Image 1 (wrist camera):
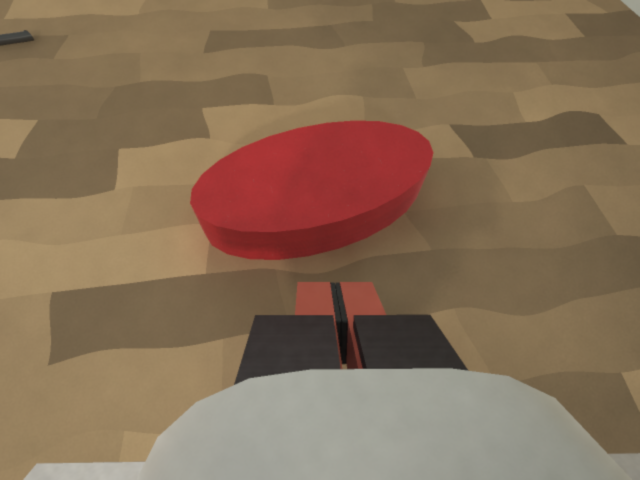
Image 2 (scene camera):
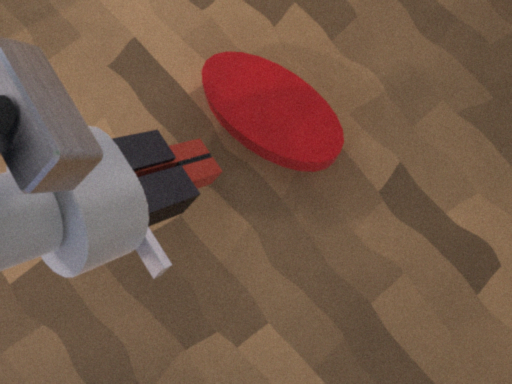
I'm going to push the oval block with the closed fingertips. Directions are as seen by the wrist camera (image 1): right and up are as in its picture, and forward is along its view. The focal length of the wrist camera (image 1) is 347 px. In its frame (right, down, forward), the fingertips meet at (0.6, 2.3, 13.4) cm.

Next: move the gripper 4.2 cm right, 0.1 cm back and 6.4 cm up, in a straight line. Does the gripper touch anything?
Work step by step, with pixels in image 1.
Path of the gripper's tip: (334, 300) to (444, 133)
Height above the table: 1.5 cm to 5.0 cm
Nothing is in the way.
Answer: No

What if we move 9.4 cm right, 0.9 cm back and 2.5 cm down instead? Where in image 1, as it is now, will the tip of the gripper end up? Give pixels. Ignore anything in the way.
(597, 374)

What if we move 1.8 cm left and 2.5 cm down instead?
(286, 365)
